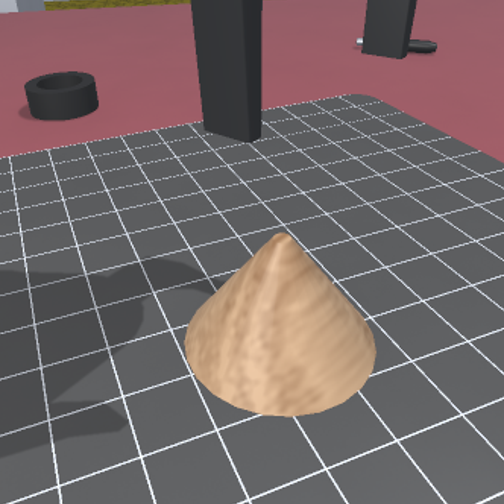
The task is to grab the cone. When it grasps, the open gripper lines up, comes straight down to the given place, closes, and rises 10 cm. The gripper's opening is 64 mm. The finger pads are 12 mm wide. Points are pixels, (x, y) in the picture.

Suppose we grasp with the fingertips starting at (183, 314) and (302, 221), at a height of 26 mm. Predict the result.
It slips out of the fingers as they lift.
